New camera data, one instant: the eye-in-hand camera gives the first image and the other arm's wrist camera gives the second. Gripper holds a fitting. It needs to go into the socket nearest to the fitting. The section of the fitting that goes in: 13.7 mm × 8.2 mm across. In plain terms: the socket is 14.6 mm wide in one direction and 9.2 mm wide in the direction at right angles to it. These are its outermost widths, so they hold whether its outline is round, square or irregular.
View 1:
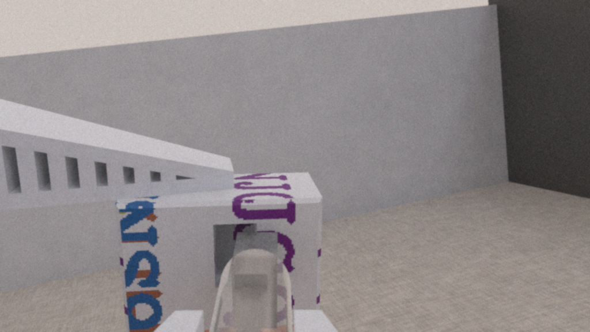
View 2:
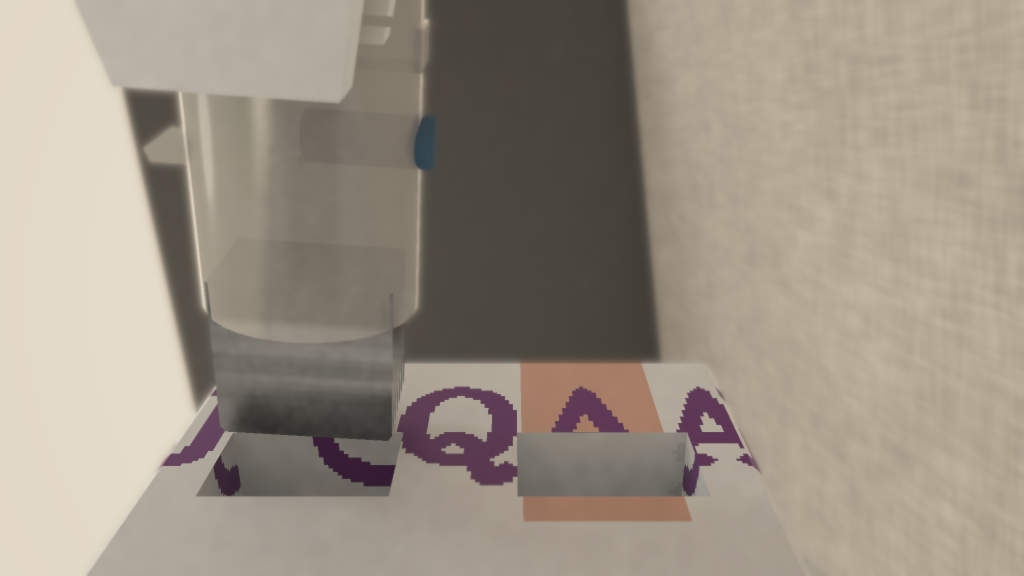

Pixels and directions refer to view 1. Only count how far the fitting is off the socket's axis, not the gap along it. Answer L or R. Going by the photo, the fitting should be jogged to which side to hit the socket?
L
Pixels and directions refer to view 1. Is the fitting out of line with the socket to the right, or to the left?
right
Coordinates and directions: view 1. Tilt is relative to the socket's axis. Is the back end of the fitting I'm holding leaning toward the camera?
No.
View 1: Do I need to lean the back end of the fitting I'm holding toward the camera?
Yes.
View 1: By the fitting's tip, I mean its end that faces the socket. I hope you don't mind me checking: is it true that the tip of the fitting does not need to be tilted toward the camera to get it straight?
Yes
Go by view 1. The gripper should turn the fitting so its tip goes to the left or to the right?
So the tip goes to the left.
